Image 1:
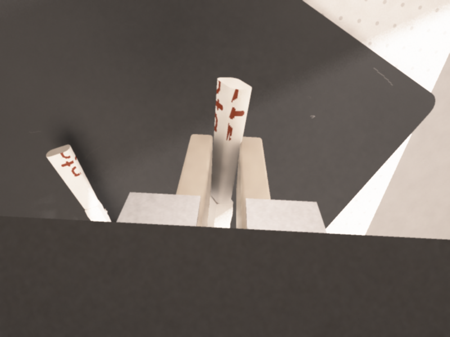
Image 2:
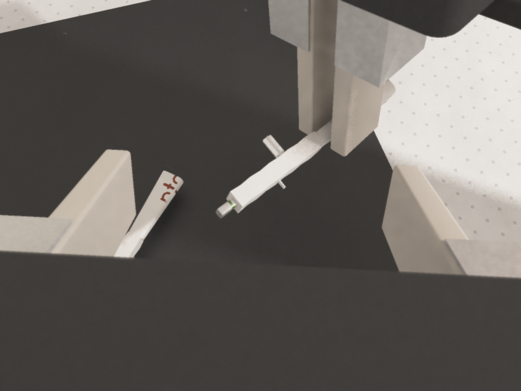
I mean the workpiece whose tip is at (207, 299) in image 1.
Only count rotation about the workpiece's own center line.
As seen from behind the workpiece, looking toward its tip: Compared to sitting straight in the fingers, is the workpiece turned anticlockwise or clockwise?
Anticlockwise
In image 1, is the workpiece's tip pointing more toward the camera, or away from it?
Away
